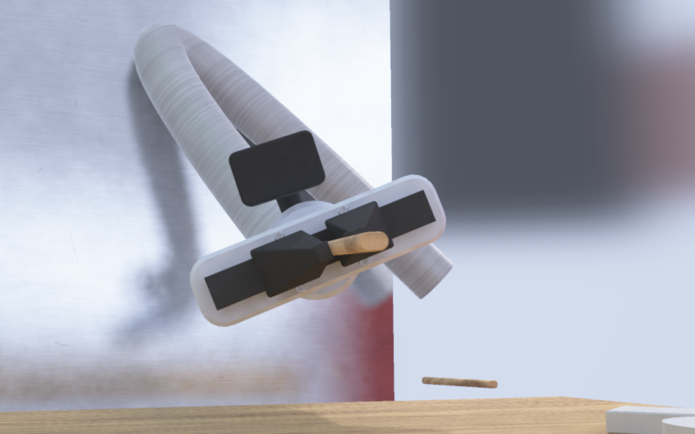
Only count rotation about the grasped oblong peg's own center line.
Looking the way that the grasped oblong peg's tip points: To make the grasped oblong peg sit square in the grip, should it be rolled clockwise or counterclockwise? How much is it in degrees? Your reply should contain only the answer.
19° clockwise
